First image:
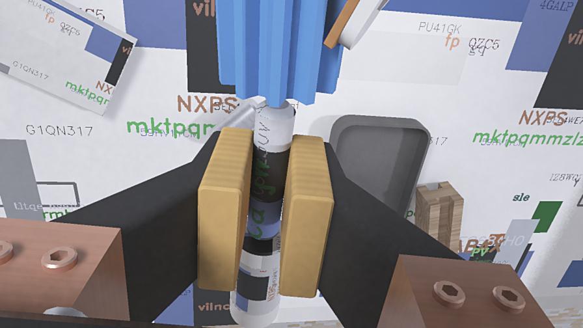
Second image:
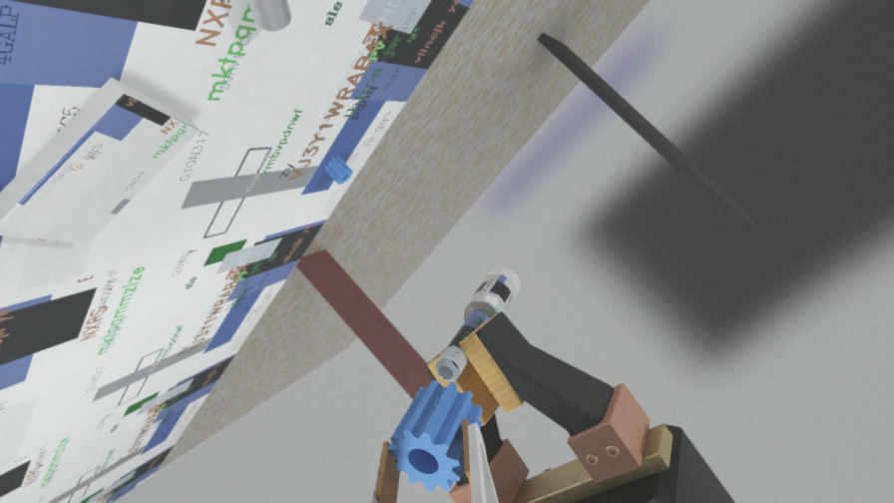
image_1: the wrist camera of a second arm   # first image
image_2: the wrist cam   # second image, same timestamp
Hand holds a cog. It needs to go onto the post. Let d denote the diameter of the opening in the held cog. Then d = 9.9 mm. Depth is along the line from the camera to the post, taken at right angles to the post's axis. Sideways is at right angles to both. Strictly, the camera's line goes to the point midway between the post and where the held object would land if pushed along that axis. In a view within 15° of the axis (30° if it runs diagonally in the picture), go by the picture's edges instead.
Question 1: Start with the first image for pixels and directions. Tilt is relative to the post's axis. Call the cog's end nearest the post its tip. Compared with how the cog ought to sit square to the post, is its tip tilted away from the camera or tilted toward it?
Away from the camera
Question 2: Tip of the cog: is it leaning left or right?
Right.
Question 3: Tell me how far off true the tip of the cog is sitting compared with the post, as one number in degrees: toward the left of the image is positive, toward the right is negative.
-3°
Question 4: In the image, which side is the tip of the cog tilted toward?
Right
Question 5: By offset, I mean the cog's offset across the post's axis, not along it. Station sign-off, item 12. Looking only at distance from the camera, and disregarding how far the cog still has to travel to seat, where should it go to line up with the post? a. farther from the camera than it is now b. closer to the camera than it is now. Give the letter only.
a
